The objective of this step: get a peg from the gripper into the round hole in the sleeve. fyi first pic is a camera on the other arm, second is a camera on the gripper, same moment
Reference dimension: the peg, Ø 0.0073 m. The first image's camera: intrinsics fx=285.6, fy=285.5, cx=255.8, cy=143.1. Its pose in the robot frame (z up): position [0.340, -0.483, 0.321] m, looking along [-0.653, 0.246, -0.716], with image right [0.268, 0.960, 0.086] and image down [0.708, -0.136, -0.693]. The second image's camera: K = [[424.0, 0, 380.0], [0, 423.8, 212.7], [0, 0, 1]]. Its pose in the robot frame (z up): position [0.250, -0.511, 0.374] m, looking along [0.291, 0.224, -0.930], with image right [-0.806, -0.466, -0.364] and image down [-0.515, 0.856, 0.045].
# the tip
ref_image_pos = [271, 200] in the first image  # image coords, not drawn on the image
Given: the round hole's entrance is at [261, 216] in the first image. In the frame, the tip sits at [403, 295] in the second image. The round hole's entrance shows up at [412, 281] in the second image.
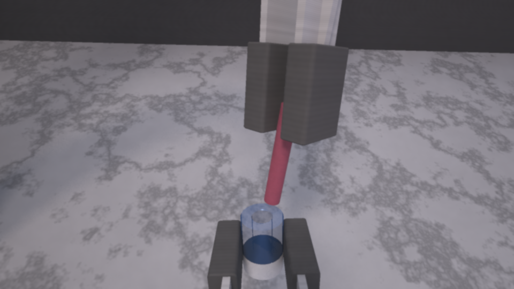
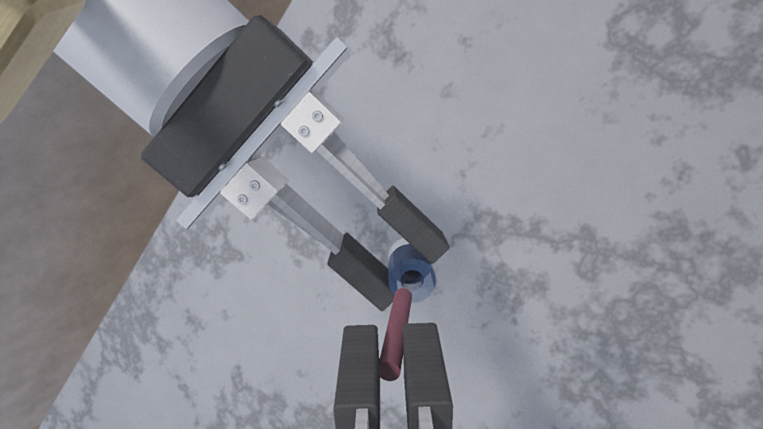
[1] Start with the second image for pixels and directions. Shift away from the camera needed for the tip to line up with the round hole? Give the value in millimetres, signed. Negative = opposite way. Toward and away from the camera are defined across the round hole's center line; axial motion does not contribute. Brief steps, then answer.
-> The second image: tip at [403, 295], round hole at [412, 281]
The first image: tip at [271, 200], round hole at [261, 216]
Let g be the gap along the axis, d the offset away from the second image's camera, and s the offset to the right in the second image
s ≈ -4.5 mm
In the second image it looks 5.4 mm out along the axis: 0.4 g + 0.92 d + 0.03 s = 5.4
In the first image it looks 6.8 mm out along the axis: 0.79 g + 0.48 d + 0.38 s = 6.8
Solving: g = 9.7 mm, d = 1.8 mm
Answer: -1.8
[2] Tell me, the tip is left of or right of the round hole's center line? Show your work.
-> Tip at [403, 295], round hole at [412, 281]
Gap along the axis ≈ 9.6 mm
Pushed straight in, it lands at [402, 286]
Its miss has a component of 10.4 px left
Scale that way ≈ 2.33 px/mm
Offset = 10.4 / 2.33 = 4.5 mm
Answer: left
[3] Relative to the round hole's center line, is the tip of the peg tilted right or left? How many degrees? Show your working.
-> Tip at [403, 295]
30 mm back along its center line: [394, 341]
If it were straight, that would be at [406, 334]
The difference has a component of 13.1 px left
At about 2.93 px/mm, that's 13.1 / 2.93 = 4.5 mm
Its rear end leans asin(4.5 / 30) = 9° that way, so its tip points right
Answer: right, 9°
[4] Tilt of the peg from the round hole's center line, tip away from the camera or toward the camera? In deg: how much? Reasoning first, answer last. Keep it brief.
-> Tip at [403, 295]
30 mm back along its center line: [394, 341]
If it were straight, that would be at [406, 334]
The difference has a component of 6.0 px away from the camera
At about 2.63 px/mm, that's 6.0 / 2.63 = 2.3 mm
Its rear end leans asin(2.3 / 30) = 4° that way, so its tip points toward the camera
Answer: toward, 4°
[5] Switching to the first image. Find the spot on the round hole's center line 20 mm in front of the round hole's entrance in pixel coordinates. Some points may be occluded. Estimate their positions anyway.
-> [261, 179]
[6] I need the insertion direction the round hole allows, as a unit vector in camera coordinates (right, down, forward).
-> [0.03, 0.92, 0.40]
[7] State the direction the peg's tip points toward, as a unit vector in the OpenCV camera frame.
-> [-0.14, 0.90, 0.42]
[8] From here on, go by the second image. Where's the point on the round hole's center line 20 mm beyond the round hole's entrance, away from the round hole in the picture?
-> [415, 302]
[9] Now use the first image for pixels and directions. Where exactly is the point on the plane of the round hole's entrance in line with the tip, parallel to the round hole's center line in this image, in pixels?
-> [272, 217]
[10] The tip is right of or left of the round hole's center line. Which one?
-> right
